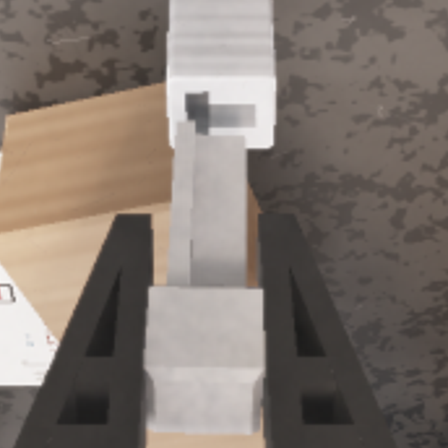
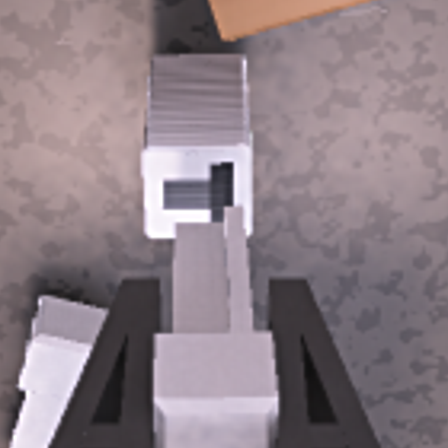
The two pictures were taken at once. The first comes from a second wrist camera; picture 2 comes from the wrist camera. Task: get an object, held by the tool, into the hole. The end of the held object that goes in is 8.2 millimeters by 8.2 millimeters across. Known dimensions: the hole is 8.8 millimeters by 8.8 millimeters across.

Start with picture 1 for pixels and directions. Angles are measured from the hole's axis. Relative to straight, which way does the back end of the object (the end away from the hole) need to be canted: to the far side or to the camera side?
Far side
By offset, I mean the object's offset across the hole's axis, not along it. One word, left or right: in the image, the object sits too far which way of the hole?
left
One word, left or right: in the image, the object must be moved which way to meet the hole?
right
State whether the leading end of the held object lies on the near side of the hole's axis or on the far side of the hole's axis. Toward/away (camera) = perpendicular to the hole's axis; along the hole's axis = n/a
near side
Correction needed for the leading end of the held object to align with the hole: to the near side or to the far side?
far side
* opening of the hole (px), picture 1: (221, 116)
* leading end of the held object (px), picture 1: (210, 145)
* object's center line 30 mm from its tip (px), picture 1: (204, 364)
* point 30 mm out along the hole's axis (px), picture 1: (222, 325)
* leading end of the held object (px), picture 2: (208, 234)
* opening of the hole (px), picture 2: (197, 194)
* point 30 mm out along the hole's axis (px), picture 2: (195, 349)
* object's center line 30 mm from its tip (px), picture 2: (214, 413)
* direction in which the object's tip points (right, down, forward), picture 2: [-0.02, -0.51, 0.86]
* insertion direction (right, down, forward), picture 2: [-0.01, -0.48, 0.88]
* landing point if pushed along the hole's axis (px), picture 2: (208, 206)
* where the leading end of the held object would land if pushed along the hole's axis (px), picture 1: (210, 106)
